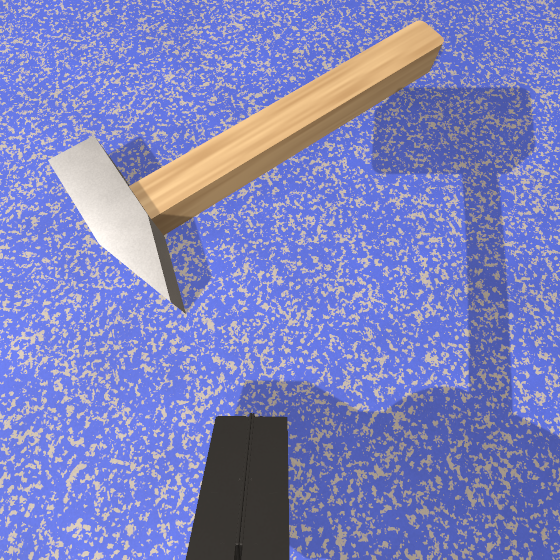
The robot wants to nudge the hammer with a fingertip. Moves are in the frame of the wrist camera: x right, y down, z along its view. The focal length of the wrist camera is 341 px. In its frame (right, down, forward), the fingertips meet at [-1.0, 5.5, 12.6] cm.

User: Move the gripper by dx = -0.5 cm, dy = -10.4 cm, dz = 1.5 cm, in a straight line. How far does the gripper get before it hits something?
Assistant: All the way
